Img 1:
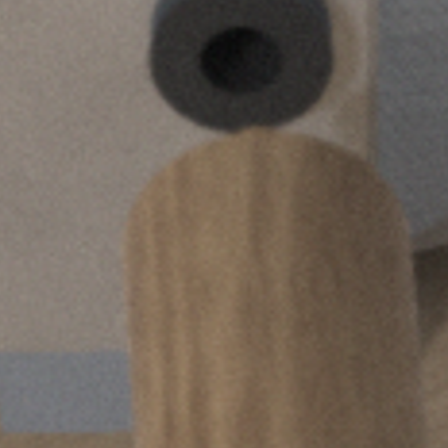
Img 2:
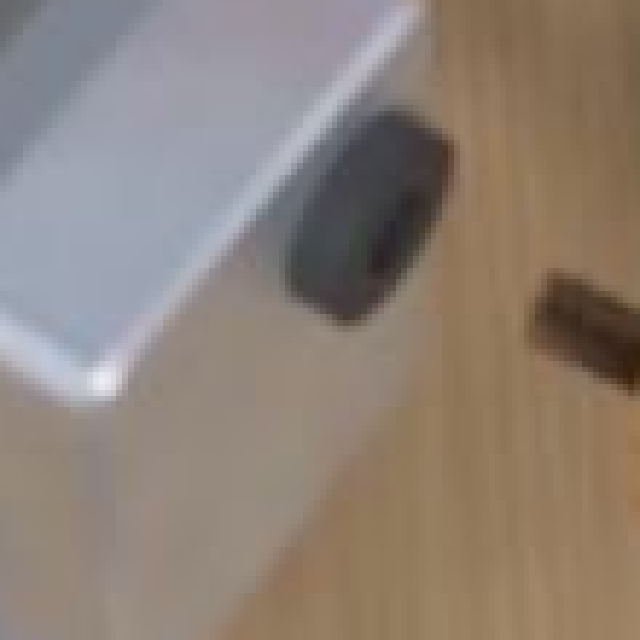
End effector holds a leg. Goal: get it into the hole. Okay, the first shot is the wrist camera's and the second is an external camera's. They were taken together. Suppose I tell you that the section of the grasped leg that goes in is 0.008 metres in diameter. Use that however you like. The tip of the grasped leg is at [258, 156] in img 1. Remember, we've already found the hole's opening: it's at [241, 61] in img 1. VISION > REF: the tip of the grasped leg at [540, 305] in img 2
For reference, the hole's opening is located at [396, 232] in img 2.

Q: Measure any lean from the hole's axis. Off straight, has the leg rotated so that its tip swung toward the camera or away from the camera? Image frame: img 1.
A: Away from the camera

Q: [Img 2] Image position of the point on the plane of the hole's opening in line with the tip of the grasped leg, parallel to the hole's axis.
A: [406, 228]

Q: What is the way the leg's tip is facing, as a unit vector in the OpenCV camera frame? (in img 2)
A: [-0.84, -0.36, 0.40]

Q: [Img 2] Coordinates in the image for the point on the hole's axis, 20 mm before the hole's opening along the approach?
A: [574, 334]

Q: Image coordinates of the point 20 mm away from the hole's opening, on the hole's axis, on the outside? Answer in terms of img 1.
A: [241, 175]

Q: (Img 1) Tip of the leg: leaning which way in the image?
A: Left

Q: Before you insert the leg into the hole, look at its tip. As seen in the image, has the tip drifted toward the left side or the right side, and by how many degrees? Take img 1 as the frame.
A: The left side, 2 degrees

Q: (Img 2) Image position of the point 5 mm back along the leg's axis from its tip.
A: [586, 326]

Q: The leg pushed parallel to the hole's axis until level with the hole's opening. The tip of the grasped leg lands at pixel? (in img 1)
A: [256, 71]

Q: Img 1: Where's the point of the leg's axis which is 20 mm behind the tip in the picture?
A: [267, 275]

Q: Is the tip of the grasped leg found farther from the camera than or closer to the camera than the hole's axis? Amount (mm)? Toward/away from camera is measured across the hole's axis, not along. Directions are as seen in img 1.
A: 1 mm farther

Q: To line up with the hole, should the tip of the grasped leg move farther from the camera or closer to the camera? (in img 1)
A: Closer
